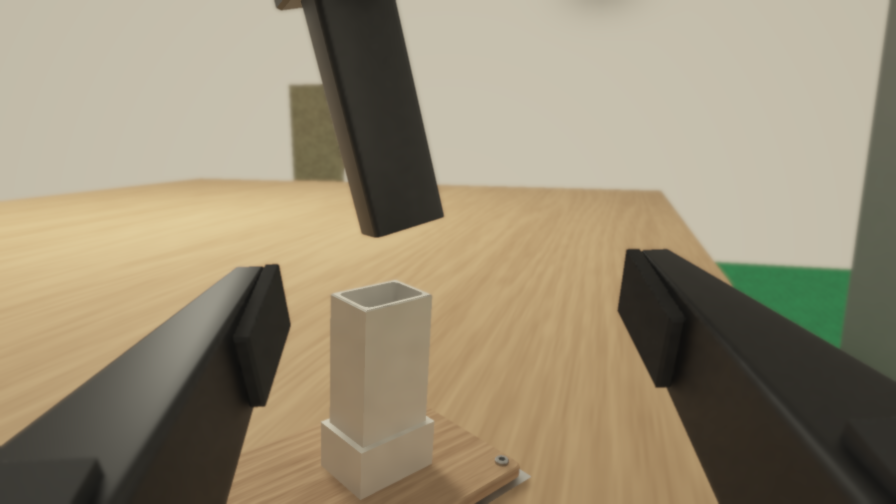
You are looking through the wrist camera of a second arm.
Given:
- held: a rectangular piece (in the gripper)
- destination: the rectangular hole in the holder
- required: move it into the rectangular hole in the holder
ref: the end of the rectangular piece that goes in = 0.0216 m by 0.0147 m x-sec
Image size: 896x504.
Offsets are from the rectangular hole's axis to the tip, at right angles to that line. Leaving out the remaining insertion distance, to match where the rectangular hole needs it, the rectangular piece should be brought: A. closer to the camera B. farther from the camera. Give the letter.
B
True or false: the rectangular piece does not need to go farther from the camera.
False
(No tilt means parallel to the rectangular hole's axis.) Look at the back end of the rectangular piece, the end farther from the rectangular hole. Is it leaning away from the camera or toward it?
Away
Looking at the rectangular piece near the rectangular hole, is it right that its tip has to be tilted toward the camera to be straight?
No
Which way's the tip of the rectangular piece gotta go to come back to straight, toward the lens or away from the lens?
Away
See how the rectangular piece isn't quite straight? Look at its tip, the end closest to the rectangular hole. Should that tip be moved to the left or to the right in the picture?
Left
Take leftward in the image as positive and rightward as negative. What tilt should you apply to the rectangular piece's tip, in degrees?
15°
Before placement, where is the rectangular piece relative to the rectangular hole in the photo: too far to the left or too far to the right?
It's too far to the right.
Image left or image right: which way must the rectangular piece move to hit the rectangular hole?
Image left
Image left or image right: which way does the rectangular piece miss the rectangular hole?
Image right
